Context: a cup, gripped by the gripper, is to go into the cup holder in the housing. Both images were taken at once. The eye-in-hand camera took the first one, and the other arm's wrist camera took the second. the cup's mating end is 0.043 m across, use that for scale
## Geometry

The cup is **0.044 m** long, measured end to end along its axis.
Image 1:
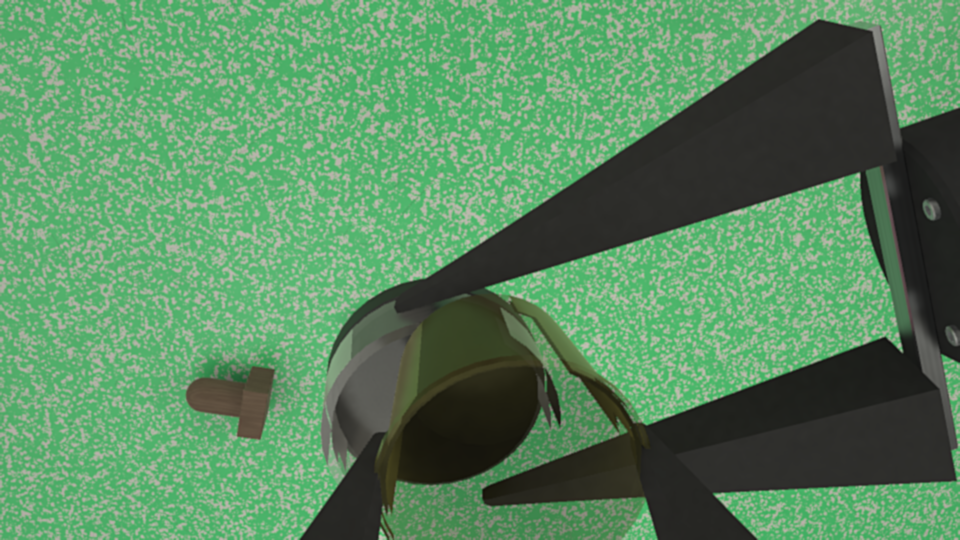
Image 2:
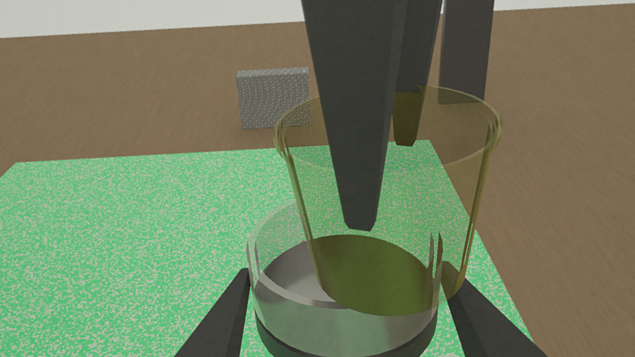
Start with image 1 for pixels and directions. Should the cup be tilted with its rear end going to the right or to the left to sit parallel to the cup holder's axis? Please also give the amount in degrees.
1° right
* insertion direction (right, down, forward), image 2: [0.05, 0.87, 0.50]
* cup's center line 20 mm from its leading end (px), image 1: (497, 416)
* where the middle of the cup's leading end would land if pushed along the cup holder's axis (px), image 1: (484, 367)
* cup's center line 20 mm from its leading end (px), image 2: (387, 204)
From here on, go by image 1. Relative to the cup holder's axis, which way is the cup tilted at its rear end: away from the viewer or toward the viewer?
away
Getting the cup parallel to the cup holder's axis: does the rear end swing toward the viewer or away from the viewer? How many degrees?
2° toward
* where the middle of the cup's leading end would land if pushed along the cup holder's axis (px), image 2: (388, 271)
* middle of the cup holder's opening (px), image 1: (443, 430)
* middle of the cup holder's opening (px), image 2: (343, 239)
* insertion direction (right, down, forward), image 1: [-0.12, -0.34, 0.93]
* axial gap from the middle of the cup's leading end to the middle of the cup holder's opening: 2.9 mm
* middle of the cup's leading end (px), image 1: (486, 372)
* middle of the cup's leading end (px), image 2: (388, 263)
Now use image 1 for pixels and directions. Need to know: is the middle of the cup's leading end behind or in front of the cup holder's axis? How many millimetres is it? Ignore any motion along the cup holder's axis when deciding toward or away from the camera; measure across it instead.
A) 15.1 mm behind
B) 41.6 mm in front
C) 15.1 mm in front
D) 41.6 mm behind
C
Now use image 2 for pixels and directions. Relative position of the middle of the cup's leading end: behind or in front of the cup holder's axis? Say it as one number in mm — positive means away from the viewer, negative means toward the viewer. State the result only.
-15.1
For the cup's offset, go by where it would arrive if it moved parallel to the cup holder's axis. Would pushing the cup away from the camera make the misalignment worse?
No
